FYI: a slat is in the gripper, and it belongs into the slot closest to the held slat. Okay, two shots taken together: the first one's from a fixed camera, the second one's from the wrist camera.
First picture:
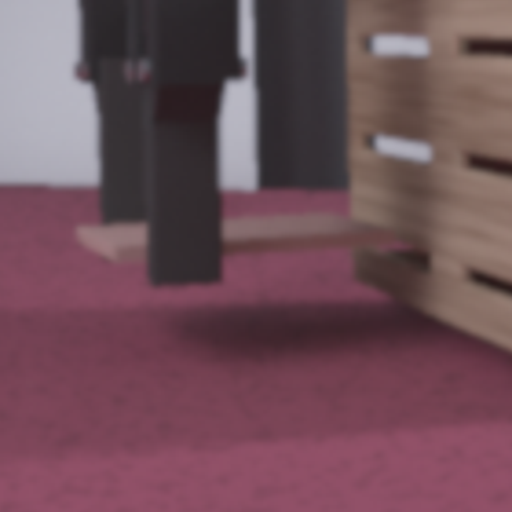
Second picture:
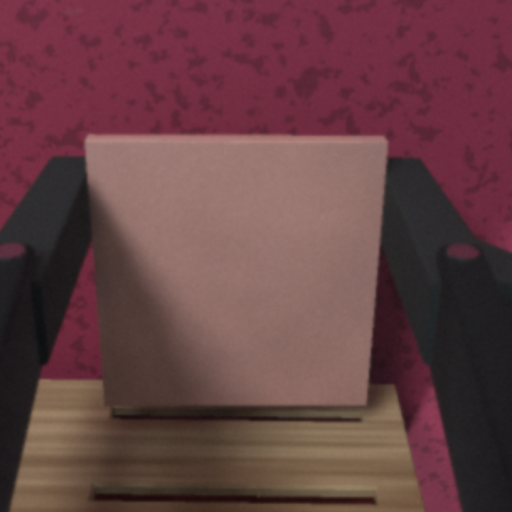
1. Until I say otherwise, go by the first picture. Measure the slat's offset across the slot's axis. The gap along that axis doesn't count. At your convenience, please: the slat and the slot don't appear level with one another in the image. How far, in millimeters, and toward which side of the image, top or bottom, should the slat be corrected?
Toward the bottom, 5.6 mm
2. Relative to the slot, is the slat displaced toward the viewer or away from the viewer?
Toward the viewer
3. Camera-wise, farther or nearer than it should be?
Nearer
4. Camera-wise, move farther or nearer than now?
Farther
